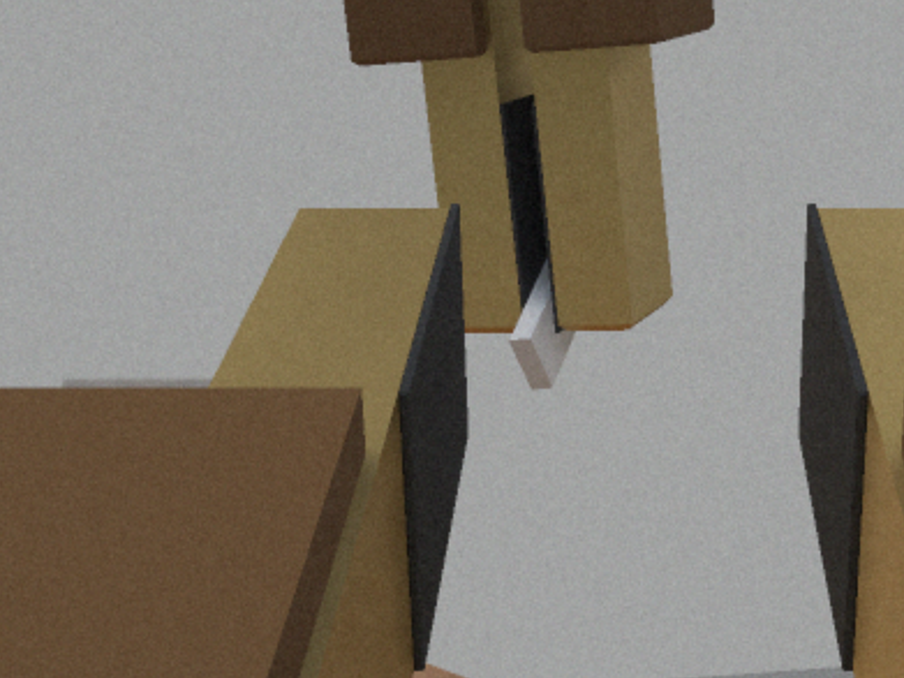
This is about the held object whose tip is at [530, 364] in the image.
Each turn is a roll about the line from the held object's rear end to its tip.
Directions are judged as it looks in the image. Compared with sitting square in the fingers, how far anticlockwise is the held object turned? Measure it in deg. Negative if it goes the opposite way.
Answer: +6
